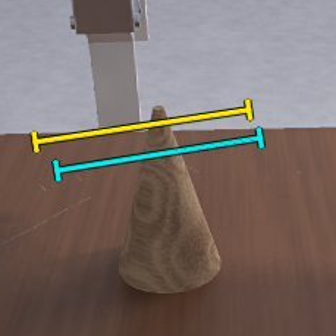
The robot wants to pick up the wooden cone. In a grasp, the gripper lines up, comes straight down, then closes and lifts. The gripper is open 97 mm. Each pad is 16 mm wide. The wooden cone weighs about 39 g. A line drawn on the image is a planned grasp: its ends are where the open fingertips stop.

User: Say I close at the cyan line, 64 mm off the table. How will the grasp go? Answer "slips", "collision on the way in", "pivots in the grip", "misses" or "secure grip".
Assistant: secure grip
